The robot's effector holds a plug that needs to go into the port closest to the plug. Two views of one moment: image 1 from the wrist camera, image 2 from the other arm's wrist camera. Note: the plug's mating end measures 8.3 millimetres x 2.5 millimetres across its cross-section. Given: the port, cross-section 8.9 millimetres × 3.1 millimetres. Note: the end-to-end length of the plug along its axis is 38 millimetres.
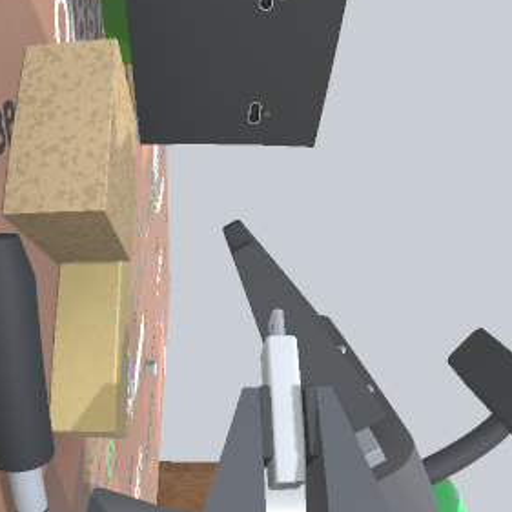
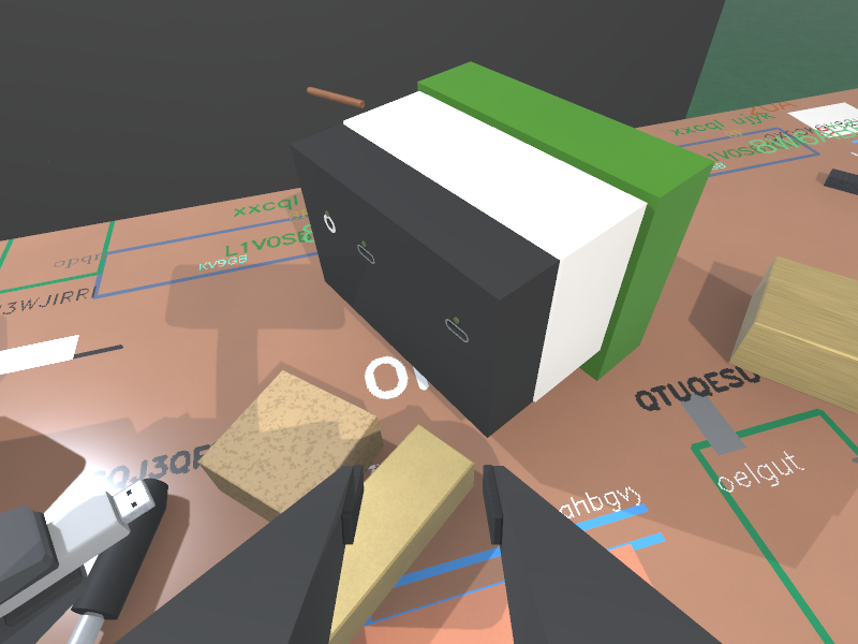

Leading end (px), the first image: (275, 317)
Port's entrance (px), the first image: (254, 113)
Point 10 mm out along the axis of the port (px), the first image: (257, 132)
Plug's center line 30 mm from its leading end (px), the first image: (284, 448)
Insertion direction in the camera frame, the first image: [0.00, -0.89, 0.46]
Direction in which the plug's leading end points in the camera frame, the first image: [0.00, -0.89, 0.46]
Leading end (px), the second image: (148, 491)
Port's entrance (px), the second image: (456, 330)
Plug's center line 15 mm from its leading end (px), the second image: (80, 534)
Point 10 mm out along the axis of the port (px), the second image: (429, 348)
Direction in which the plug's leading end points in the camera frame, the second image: [0.77, -0.49, 0.41]
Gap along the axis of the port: 8.5 cm
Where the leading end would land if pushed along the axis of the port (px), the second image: (431, 314)
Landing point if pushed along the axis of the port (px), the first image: (250, 86)
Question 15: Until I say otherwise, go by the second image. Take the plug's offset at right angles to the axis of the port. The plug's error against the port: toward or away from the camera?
Away
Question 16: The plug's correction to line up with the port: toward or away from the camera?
Toward
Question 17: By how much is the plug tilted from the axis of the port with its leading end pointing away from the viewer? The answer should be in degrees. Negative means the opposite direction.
0
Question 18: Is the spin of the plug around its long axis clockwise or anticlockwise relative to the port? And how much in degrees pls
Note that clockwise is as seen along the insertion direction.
0°
